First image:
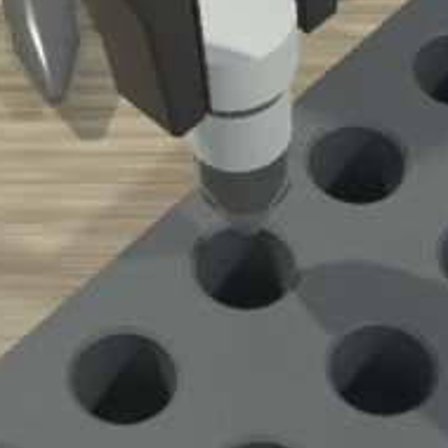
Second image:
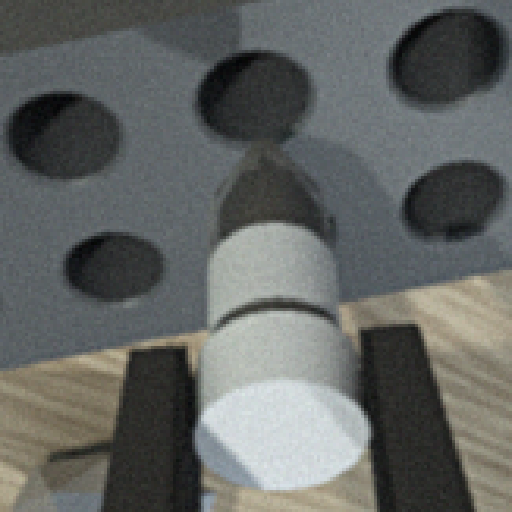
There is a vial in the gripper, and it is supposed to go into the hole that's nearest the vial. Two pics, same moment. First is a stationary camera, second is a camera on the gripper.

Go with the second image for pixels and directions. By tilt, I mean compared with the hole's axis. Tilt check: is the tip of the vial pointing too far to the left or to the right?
right
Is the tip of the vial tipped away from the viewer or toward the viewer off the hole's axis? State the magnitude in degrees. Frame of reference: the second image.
away, 3.8°
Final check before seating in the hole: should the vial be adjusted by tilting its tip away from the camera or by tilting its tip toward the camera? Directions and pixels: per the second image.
It should be adjusted by tilting its tip 3.8° toward the camera.
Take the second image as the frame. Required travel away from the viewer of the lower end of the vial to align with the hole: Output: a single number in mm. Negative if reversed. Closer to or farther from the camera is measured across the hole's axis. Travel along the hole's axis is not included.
0.0
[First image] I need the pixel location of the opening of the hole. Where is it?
[245, 263]
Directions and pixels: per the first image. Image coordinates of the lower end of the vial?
[248, 225]
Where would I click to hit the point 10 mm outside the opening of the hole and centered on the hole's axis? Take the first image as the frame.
[248, 227]
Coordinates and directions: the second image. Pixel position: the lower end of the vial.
[264, 149]
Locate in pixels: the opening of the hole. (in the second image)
[254, 102]
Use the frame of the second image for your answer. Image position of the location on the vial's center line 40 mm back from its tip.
[277, 369]
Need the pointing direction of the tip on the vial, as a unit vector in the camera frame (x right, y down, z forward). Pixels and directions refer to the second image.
[-0.03, -0.69, 0.72]
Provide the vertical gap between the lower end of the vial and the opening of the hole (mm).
10.6 mm
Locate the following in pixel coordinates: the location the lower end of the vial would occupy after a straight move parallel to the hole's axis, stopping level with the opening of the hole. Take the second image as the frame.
[255, 101]
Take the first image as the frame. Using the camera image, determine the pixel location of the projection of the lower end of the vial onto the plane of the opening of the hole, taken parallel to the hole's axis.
[246, 263]
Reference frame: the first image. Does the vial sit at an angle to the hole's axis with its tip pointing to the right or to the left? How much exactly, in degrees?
right, 5.6°
